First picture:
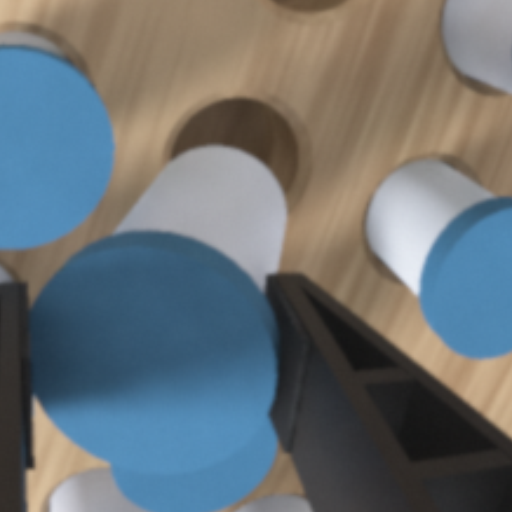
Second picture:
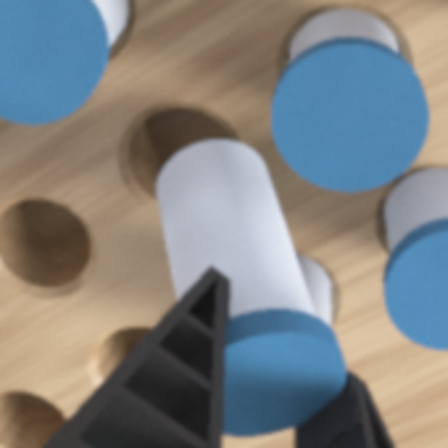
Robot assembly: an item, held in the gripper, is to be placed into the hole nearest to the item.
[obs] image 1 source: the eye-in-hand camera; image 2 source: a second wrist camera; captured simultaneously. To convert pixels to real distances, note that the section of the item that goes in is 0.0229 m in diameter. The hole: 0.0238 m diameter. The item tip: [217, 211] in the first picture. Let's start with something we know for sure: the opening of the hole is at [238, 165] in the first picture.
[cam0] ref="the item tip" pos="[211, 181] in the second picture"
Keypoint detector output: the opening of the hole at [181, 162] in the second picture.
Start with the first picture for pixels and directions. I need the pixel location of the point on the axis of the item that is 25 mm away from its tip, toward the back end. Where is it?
[192, 267]
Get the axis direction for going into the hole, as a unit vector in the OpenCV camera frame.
[-0.09, -0.36, 0.93]
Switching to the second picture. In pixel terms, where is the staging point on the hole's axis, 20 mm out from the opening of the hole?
[167, 203]
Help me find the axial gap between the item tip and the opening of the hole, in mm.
9.8
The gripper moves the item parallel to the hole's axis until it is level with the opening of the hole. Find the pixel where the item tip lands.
[216, 162]
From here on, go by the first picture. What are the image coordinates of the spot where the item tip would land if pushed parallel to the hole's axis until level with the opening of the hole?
[205, 192]
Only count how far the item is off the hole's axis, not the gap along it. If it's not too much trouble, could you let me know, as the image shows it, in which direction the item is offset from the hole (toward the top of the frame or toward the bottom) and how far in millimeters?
Toward the bottom of the frame, 5.0 mm
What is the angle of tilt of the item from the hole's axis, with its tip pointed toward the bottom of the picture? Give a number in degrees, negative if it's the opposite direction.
1
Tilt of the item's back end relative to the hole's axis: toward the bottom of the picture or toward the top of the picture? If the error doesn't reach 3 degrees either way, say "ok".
ok
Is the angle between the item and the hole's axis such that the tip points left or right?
right
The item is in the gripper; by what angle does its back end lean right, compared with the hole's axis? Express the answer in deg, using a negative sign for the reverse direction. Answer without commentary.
-21
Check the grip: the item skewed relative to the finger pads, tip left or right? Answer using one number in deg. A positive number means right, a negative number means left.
21
